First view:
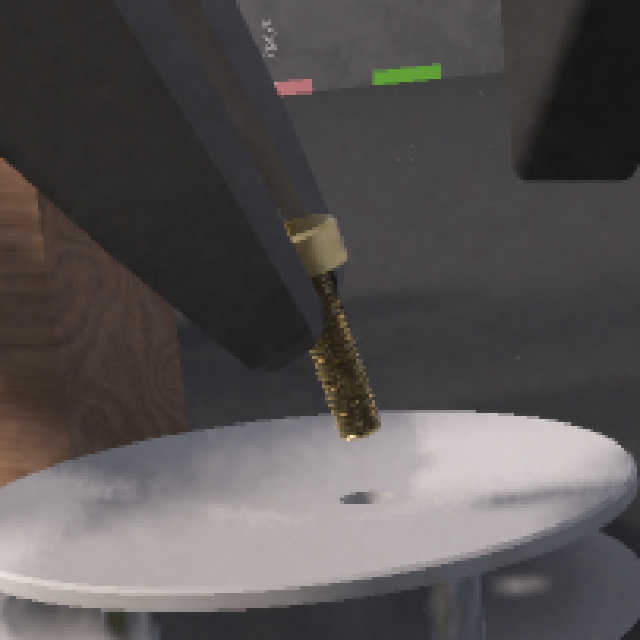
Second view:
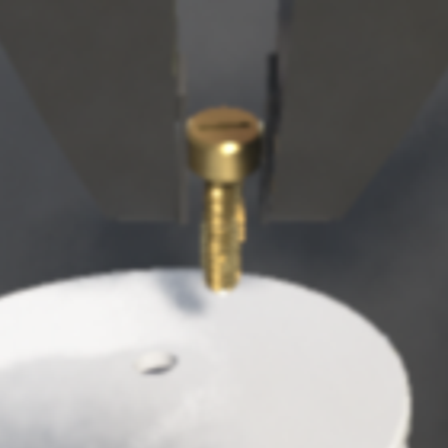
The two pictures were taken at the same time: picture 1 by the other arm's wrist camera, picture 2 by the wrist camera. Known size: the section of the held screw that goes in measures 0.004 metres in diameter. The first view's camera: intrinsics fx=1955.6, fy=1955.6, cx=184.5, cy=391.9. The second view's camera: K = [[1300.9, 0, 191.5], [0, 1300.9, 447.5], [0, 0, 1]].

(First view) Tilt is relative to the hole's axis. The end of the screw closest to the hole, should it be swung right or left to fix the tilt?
It should be swung left.
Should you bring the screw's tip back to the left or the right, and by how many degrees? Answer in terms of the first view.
The left, 13°
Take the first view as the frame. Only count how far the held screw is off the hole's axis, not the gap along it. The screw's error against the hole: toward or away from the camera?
Toward
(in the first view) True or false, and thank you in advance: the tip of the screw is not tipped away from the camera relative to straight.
False
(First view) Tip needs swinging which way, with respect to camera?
Toward the camera.
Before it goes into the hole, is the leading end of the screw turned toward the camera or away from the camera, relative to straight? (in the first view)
away
